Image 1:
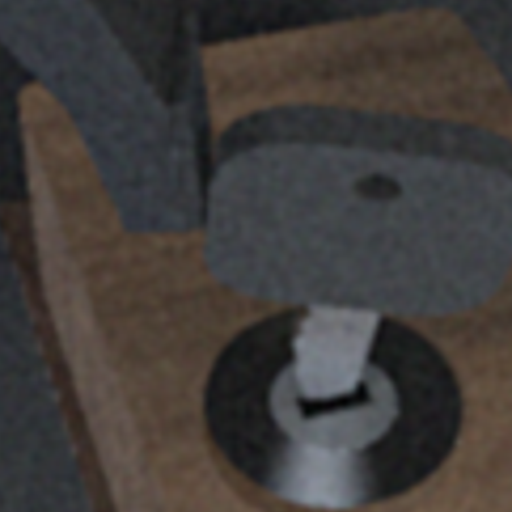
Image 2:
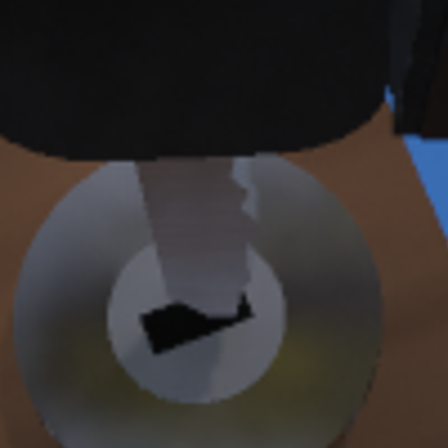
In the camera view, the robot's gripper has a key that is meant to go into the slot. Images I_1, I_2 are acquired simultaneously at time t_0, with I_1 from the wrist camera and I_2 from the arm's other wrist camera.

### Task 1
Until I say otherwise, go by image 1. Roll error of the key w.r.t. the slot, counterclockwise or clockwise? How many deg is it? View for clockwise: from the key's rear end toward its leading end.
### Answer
clockwise, 22.2 degrees

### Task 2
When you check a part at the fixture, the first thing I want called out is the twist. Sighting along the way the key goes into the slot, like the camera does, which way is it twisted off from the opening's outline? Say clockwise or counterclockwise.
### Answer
clockwise

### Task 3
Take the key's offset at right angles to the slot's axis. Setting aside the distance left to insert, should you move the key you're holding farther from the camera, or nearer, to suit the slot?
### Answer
Farther

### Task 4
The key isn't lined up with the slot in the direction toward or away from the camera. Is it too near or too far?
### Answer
Too near

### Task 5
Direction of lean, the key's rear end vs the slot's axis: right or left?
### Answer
right

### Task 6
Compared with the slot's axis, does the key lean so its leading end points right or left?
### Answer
left

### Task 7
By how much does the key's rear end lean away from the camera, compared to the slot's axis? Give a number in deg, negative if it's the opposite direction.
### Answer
-15.2

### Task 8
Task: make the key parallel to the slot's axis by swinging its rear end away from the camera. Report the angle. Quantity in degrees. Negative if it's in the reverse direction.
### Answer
15.2

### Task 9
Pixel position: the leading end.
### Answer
[315, 385]

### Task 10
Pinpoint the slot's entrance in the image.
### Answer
[333, 400]

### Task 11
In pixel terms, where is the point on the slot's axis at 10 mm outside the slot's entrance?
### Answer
[339, 337]

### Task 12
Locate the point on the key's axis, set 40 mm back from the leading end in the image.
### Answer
[374, 181]

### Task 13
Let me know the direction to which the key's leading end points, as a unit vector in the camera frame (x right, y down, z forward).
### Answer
[-0.10, 0.35, 0.93]

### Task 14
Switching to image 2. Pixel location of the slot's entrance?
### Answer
[196, 316]

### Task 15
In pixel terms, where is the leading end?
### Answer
[222, 299]

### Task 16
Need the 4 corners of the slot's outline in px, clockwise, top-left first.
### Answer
[138, 316], [238, 277], [254, 317], [154, 356]

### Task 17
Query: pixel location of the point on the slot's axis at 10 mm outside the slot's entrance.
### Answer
[190, 281]

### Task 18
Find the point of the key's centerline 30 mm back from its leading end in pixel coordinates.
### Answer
[173, 51]

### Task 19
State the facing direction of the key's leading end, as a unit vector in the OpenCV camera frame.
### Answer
[0.18, 0.42, 0.89]

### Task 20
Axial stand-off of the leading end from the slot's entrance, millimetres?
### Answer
3 mm

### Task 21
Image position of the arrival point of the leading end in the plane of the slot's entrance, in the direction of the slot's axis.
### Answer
[223, 309]

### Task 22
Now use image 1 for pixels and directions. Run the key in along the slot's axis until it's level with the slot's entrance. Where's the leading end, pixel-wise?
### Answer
[314, 403]
